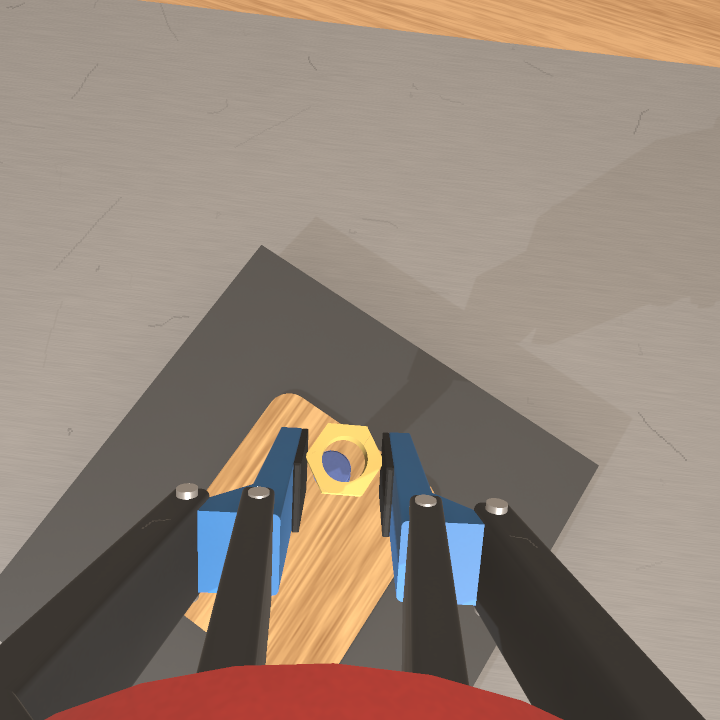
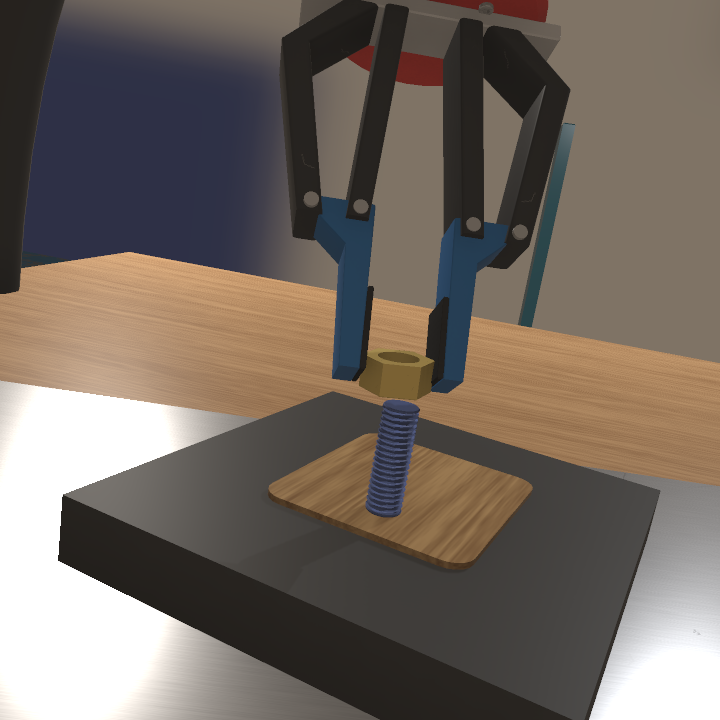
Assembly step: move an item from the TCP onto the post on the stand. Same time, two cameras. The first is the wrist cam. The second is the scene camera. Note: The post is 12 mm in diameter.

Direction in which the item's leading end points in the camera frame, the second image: [-0.11, 0.96, 0.24]
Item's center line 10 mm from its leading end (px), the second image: [398, 358]
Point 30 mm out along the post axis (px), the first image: [329, 460]
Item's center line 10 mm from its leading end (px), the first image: [344, 458]
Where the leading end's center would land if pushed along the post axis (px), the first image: [343, 463]
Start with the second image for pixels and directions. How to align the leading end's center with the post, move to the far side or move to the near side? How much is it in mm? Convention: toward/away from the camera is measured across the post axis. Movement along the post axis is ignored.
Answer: Far side, 2.6 mm
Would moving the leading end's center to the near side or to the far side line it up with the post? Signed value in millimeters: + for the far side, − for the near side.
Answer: +2.6
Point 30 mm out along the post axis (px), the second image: [418, 311]
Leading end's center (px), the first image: [343, 461]
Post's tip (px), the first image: [331, 469]
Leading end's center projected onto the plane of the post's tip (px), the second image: [391, 406]
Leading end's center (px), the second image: [394, 389]
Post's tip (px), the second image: [401, 405]
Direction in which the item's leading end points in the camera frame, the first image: [-0.06, 0.25, 0.97]
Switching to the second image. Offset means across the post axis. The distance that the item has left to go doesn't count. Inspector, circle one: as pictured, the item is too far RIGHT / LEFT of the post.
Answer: Left
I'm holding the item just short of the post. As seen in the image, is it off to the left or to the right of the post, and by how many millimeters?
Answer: To the left, 3.0 mm
